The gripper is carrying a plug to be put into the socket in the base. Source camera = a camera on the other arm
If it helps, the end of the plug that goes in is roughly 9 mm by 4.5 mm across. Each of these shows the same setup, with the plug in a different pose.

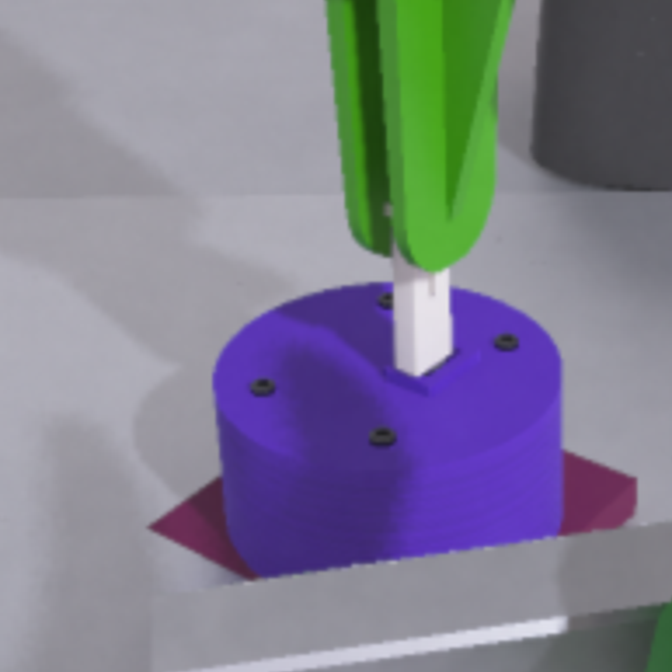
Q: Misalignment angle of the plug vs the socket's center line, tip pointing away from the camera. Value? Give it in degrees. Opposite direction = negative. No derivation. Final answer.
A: -0.7
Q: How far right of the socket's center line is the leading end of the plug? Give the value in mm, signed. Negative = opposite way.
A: -2
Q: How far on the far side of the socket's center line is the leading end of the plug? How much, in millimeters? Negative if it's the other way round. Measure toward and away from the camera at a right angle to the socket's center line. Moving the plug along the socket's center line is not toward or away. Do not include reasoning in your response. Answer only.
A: -2
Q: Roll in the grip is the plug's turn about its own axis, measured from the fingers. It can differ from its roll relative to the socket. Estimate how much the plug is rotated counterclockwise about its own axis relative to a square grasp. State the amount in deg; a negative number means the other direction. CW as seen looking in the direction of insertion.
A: 0.0
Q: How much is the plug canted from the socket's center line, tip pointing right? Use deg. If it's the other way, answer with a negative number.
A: -0.6
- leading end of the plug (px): (423,361)
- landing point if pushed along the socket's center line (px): (423,365)
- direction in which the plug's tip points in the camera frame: [0.06, 0.91, 0.42]

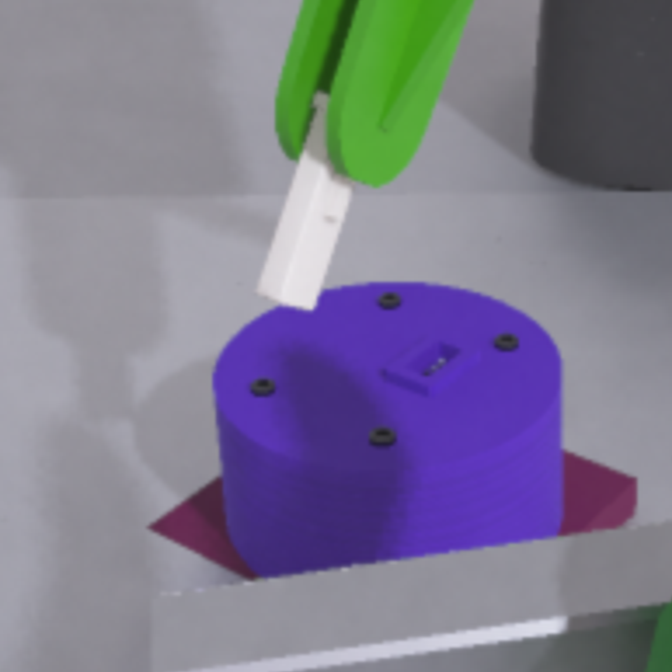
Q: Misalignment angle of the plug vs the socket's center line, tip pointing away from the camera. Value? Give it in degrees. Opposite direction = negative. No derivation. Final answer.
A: -28.0
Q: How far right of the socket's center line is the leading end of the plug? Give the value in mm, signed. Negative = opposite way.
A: -22
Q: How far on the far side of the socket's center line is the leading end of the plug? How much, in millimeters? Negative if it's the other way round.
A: -26
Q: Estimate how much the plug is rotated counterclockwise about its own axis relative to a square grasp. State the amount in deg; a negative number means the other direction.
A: 0.0
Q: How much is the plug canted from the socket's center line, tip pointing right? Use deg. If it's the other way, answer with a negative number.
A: -21.6
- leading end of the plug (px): (283,302)
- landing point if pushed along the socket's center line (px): (296,458)
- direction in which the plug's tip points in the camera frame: [-0.32, 0.95, -0.03]

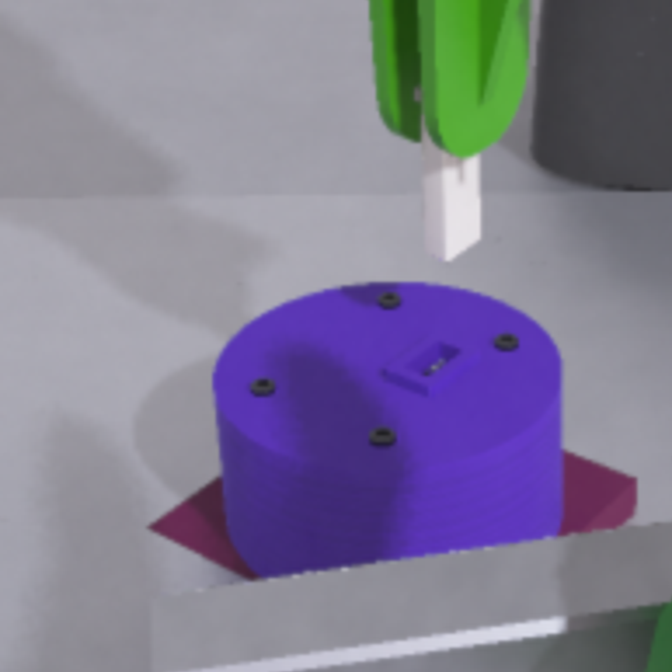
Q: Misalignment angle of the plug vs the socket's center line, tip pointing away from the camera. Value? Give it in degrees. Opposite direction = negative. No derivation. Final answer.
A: 3.3
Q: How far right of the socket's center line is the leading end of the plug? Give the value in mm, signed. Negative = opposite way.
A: 4
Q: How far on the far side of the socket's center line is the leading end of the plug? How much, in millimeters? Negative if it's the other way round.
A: 5
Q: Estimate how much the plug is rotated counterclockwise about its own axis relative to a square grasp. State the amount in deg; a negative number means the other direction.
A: 0.0
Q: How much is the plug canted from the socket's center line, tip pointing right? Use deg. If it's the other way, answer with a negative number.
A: -0.4
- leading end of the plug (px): (452,246)
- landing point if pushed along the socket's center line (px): (455,342)
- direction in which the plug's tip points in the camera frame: [0.06, 0.87, 0.48]

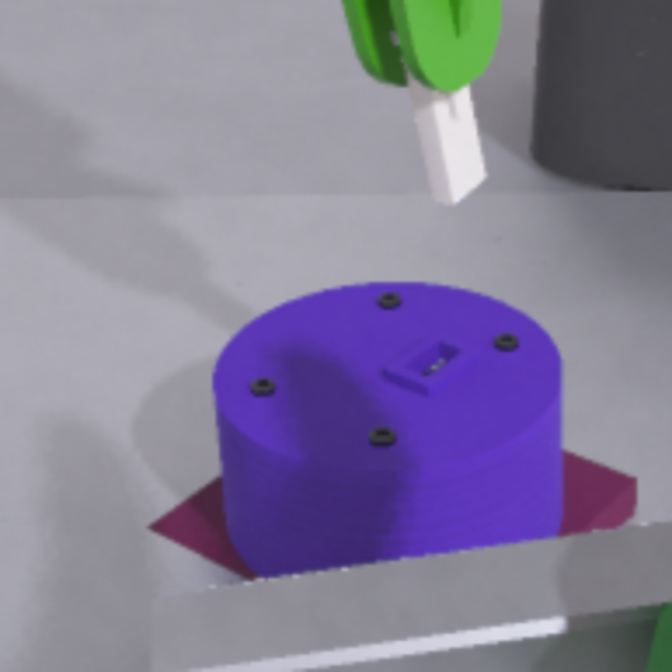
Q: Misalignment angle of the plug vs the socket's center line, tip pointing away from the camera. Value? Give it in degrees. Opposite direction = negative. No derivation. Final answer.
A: 1.3
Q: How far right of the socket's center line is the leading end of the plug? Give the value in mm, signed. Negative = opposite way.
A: 5
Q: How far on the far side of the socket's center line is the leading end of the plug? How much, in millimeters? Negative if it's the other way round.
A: 7
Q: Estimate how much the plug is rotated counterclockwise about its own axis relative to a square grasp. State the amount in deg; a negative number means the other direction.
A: 0.0
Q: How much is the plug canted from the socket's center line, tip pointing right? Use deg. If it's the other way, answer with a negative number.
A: 8.9
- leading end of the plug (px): (459,189)
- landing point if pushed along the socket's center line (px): (463,336)
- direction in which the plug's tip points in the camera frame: [0.22, 0.87, 0.43]
